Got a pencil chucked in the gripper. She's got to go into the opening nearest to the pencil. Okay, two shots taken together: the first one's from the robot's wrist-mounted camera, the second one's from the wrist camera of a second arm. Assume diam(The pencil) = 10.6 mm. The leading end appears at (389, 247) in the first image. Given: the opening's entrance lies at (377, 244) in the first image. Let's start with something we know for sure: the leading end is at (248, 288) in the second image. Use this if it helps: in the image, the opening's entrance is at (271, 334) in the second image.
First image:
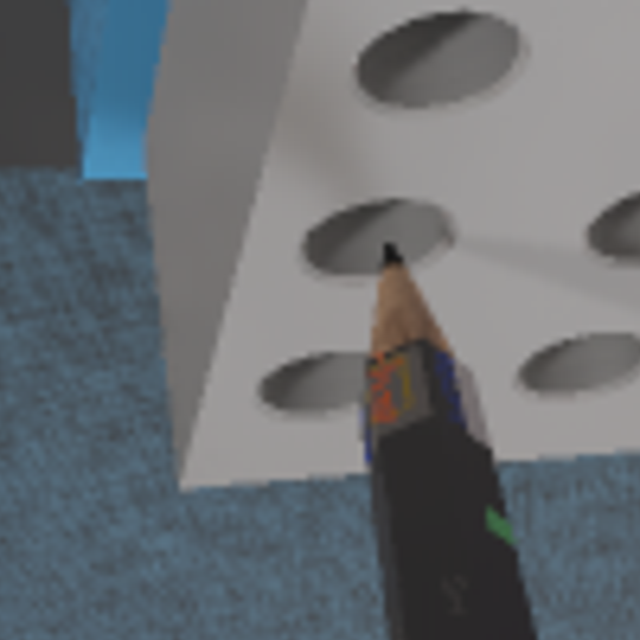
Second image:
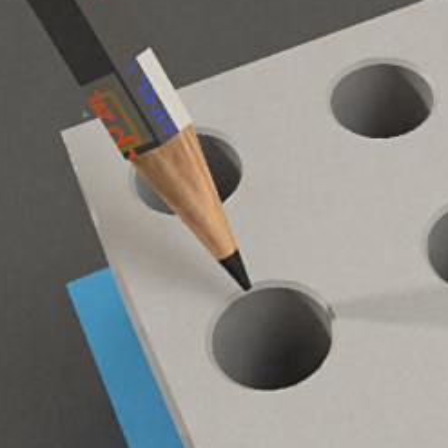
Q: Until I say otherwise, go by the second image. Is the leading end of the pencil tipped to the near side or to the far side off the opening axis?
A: Near side

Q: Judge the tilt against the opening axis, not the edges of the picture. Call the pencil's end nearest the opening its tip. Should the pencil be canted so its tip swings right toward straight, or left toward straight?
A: Left

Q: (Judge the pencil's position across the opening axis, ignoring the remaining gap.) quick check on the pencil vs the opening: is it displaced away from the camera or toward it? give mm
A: away from the camera, 5 mm

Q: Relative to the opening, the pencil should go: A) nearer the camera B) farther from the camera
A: A

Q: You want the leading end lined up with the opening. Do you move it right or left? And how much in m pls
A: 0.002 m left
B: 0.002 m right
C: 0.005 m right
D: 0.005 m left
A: B

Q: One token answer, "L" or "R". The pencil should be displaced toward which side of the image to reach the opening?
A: R
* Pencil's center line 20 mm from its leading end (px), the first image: (412, 371)
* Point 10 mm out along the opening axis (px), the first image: (398, 343)
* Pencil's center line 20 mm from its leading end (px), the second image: (170, 159)
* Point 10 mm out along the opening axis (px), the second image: (262, 289)
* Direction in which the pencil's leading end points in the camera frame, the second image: [0.44, 0.81, 0.38]
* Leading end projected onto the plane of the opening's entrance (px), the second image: (251, 303)
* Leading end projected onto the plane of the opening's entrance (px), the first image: (382, 215)
